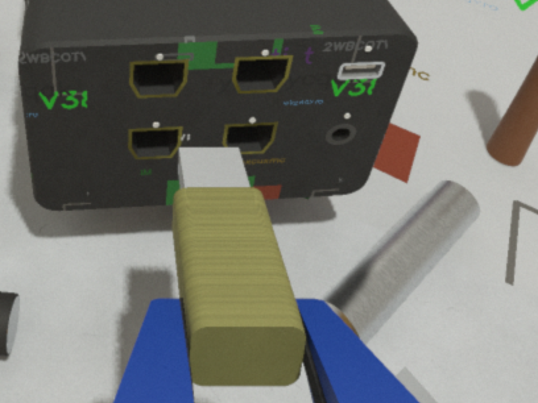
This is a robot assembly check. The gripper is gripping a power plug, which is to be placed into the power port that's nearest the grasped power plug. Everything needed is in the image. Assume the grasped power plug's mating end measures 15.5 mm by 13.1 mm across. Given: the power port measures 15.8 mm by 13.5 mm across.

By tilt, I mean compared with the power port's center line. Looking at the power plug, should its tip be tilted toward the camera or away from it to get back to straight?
toward

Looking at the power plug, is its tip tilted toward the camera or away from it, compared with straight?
away

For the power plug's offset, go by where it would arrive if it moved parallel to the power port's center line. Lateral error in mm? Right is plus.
8.9 mm

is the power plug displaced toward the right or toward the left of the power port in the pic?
toward the right

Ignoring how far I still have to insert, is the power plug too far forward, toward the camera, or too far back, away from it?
It's too far back.

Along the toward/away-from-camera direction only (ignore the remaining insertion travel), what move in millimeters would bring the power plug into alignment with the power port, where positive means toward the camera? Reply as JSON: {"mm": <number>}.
{"mm": 1.8}
